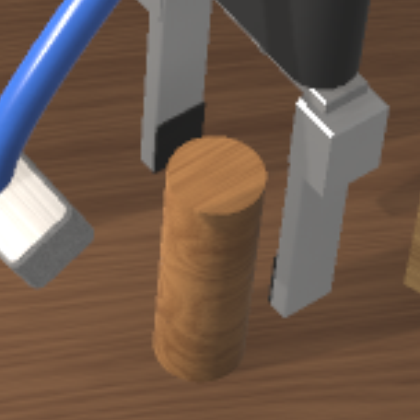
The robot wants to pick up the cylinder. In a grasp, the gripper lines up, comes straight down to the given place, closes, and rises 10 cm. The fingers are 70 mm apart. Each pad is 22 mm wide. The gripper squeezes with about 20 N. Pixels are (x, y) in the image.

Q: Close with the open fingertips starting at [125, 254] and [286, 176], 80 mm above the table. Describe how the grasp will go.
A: It's held firmly, and lifts cleanly.
